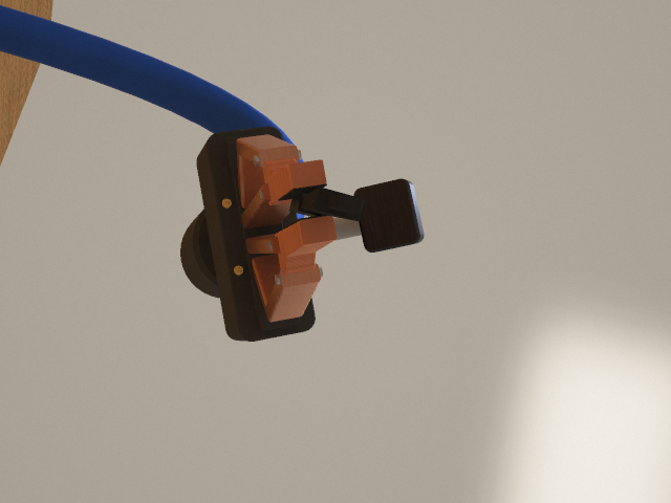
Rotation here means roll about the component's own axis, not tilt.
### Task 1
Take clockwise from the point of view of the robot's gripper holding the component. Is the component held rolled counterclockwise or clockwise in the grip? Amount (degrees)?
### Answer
counterclockwise, 23°
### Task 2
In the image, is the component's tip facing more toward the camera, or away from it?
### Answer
toward
